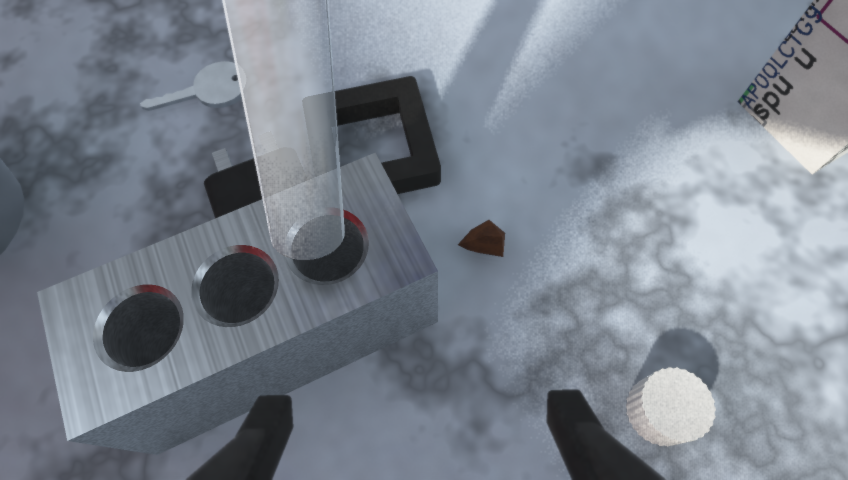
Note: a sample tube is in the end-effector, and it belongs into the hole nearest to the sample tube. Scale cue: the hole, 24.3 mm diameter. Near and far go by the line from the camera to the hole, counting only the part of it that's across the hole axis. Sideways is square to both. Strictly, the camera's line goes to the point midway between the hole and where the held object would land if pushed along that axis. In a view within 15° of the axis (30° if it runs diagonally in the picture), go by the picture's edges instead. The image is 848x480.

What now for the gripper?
Swing the sample tube's top 13° left and 17° closer to the camera, pivoting on its bottom. Shift the sample tube 4.0 mm right and 0.9 mm farther from the camera. Then push it straight in.

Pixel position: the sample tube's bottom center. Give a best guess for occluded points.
(308, 235)

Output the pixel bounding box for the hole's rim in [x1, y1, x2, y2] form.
[289, 212, 363, 279]

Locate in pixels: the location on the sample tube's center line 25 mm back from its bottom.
(299, 171)

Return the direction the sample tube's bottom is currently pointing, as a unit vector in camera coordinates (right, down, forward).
[-0.05, 0.71, 0.71]

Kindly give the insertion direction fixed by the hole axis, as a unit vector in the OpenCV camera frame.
[0.02, 0.41, 0.91]

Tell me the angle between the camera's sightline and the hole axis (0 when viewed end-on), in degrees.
26

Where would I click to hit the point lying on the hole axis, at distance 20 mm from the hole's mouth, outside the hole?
(314, 218)

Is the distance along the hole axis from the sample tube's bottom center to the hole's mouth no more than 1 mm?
no

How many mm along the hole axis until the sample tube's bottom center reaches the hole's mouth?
12.9 mm

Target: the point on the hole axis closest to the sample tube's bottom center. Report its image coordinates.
(319, 228)

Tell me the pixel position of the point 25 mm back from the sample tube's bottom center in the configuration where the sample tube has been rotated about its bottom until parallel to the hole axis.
(288, 196)

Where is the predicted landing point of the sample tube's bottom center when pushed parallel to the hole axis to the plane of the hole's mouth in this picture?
(316, 252)
